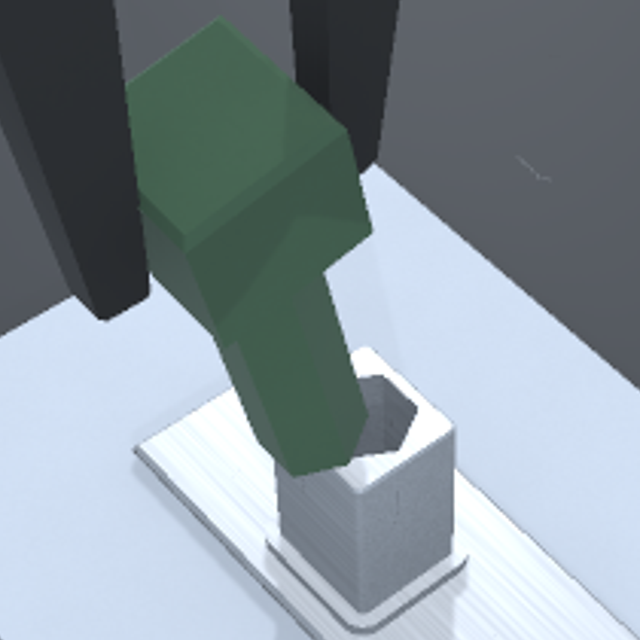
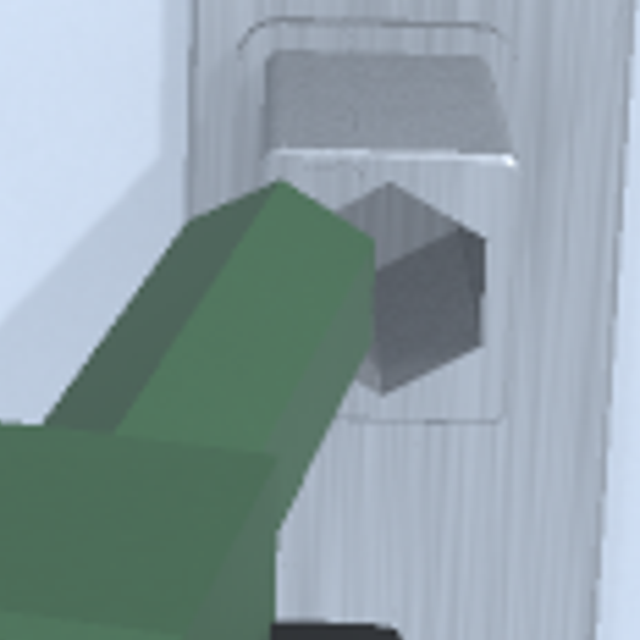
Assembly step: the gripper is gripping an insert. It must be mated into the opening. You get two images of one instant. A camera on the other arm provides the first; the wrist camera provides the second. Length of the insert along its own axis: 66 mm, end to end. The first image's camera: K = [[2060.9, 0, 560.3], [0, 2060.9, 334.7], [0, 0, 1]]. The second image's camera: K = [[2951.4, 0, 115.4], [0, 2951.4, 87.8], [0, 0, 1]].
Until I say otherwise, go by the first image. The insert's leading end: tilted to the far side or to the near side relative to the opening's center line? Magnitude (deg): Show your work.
If it were straight, the insert would be seen about 38° from end-on
It's seen about 28° from end-on
Its back end leans 38 - 28 = 10° to the near side, so its leading end points to the far side
Final answer: 10° to the far side
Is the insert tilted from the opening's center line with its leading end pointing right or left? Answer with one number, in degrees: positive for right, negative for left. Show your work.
Leading end at [313, 431]
50 mm back along its center line: [234, 214]
If it were straight, that would be at [295, 140]
The difference has a component of 63.2 px left
At about 9.68 px/mm, that's 63.2 / 9.68 = 6.5 mm
Its back end leans asin(6.5 / 50) = 7° that way, so its leading end points right
Final answer: 7
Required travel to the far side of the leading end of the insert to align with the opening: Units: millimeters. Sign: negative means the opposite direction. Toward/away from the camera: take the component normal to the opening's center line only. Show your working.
The first image: leading end at [313, 431], opening at [362, 416]
The second image: leading end at [281, 277], opening at [386, 289]
Let g be the gap along the axis, d the offset away from the first image's camera, and s the offset to the right in the first image
s ≈ -6.1 mm
In the first image it looks -1.6 mm out along the axis: 0.62 g + 0.79 d + 0.01 s = -1.6
In the second image it looks -1.5 mm out along the axis: 0.31 g - 0.67 d + 0.67 s = -1.5
Solving: g = 1.5 mm, d = -3.2 mm
Final answer: 3.2
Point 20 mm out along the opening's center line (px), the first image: [358, 311]
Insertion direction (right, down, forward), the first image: [-0.05, 0.65, 0.76]
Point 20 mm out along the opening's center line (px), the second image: [398, 397]
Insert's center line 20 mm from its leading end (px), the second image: [207, 400]
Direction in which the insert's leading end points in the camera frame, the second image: [0.27, -0.30, 0.92]
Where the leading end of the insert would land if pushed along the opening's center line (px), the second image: [281, 270]
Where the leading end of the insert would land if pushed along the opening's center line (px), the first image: [314, 438]
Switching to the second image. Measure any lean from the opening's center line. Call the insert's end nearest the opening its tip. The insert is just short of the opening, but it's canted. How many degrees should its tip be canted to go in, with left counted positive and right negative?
+13°
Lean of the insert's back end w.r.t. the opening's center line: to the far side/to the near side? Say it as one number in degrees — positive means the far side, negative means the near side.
3
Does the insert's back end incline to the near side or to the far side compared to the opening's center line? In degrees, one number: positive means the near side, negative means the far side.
-3
